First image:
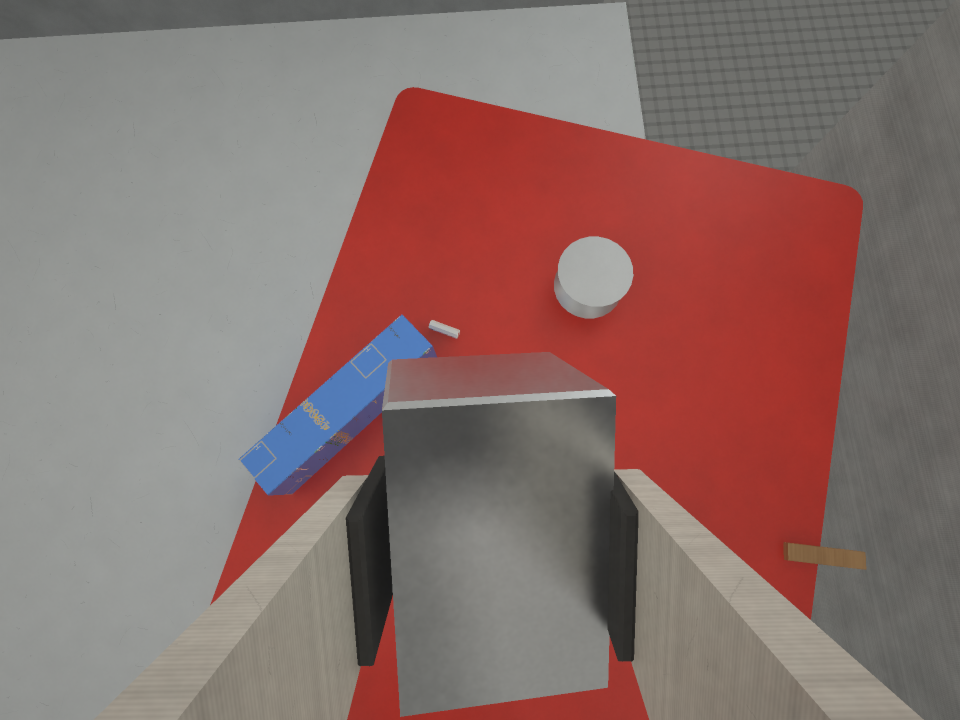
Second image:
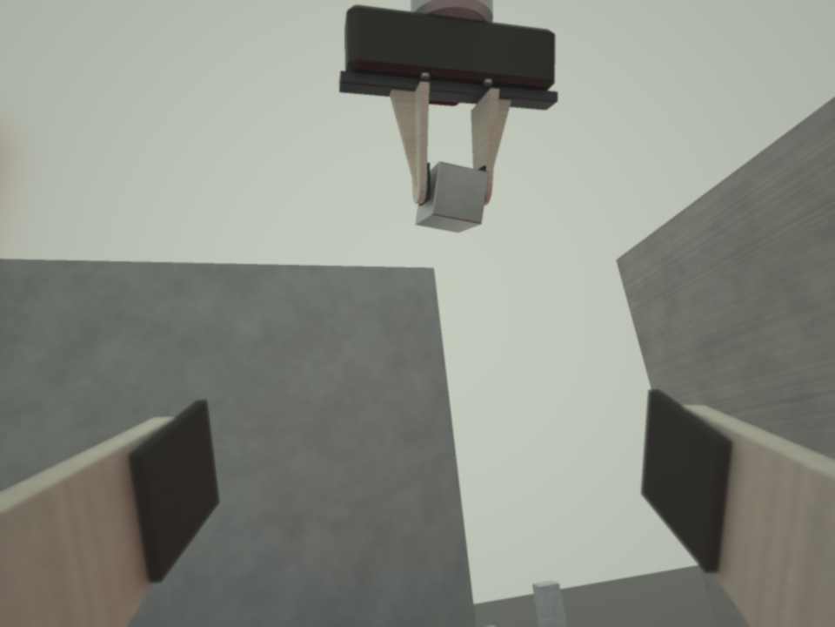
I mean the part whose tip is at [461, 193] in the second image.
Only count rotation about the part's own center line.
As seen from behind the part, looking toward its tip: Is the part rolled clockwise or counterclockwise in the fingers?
counterclockwise

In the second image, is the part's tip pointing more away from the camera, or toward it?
toward

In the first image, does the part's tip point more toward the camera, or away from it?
away
